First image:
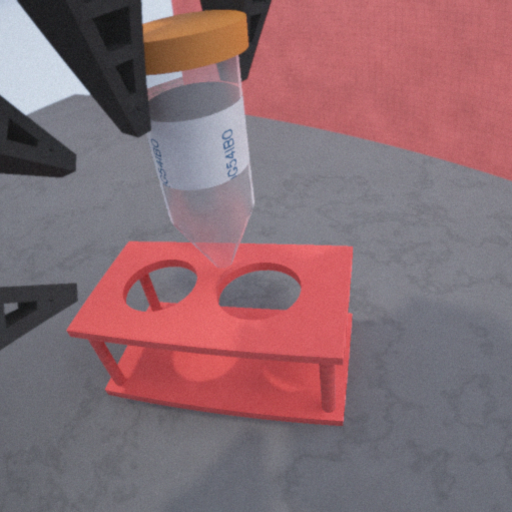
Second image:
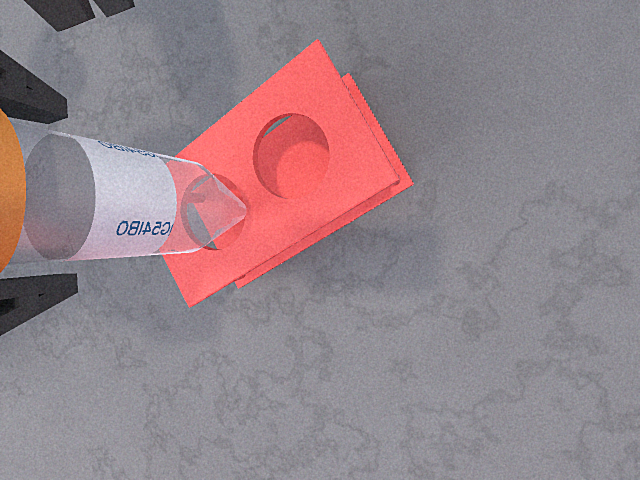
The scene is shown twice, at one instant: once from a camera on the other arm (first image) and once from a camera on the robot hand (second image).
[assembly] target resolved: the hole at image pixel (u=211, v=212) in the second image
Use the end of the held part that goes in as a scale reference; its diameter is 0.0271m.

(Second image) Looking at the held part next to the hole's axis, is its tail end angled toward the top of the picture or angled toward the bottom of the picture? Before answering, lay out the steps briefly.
Tip at (238, 210)
50 mm back along its center line: (101, 200)
If it were straight, that would be at (118, 216)
The difference has a component of 16.8 px toward the top of the picture
At about 4.35 px/mm, that's 16.8 / 4.35 = 3.9 mm
Its tail end leans asin(3.9 / 50) = 4° that way, so its tip points toward the bottom of the picture
Answer: Up
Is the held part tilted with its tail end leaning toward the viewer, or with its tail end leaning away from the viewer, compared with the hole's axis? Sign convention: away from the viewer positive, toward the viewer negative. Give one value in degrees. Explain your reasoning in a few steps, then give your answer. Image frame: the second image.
Tip at (238, 210)
50 mm back along its center line: (101, 200)
If it were straight, that would be at (118, 216)
The difference has a component of 17.6 px away from the viewer
At about 3.23 px/mm, that's 17.6 / 3.23 = 5.4 mm
Its tail end leans asin(5.4 / 50) = 6° that way, so its tip points toward the viewer
Answer: 6
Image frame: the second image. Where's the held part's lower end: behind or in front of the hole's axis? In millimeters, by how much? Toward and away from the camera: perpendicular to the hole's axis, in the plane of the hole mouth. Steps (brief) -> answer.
The second image: tip at (238, 210), hole at (211, 212)
The first image: tip at (223, 261), hole at (258, 289)
Let g be the gap along the axis, d the offset away from the second image's camera, and s the offset downward in the second image
s ≈ 0.0 mm
In the second image it looks -9.1 mm out along the axis: 0.59 g + 0.81 d = -9.1
In the first image it looks 11.7 mm out along the axis: 0.76 g - 0.48 d + 0.44 s = 11.7
Solving: g = 5.7 mm, d = -15.4 mm
Answer: In front, 15.4 mm
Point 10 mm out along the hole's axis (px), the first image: (254, 265)
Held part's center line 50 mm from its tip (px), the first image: (197, 132)
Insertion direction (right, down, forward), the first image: [0.05, 0.78, 0.63]
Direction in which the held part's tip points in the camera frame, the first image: [0.01, 0.69, 0.72]
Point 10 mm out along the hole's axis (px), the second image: (194, 213)
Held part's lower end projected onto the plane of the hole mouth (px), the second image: (247, 210)
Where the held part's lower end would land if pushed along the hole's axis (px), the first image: (226, 273)
